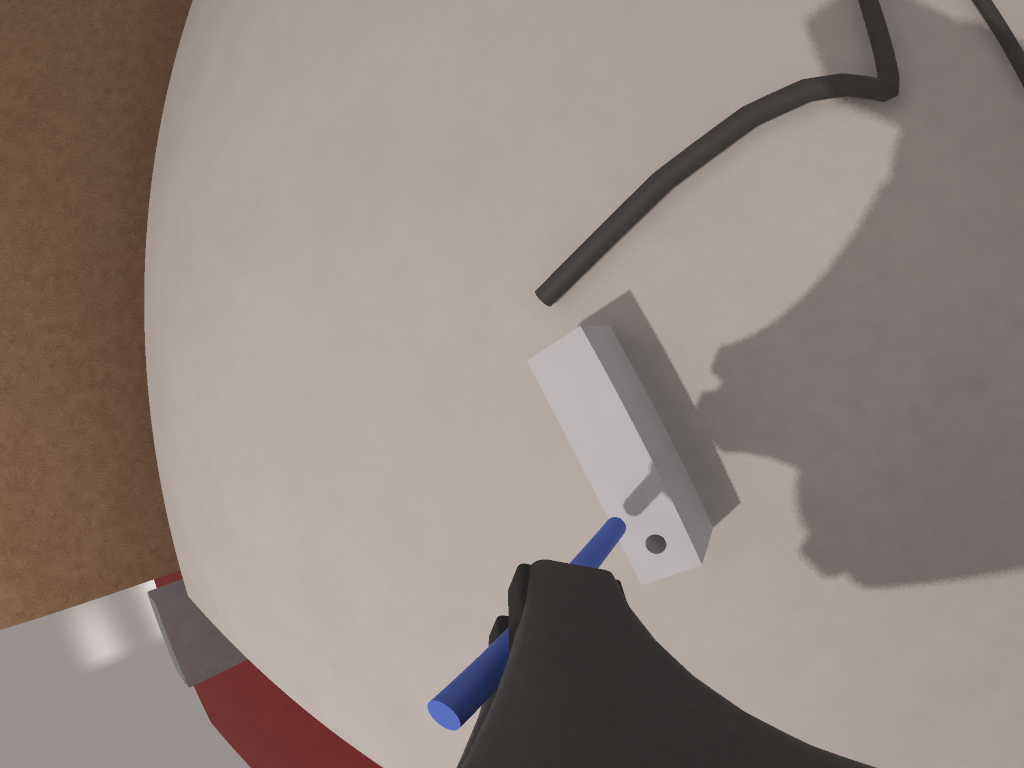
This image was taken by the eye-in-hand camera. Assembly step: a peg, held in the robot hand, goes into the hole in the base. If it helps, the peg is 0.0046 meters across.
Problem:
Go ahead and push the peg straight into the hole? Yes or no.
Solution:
No. Move the peg 7.9 mm right and 5.6 mm down in the image. Then guide it straight in.
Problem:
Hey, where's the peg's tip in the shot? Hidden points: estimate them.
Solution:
(615, 526)
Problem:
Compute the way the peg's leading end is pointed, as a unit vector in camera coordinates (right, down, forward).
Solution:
[0.51, -0.12, 0.85]
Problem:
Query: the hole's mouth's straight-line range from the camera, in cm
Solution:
10.6 cm
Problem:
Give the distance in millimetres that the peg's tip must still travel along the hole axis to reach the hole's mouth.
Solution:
6.5 mm
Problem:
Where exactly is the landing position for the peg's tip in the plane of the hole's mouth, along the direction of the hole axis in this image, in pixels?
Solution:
(624, 515)
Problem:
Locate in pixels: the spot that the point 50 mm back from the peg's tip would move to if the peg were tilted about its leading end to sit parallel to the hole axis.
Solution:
(485, 672)
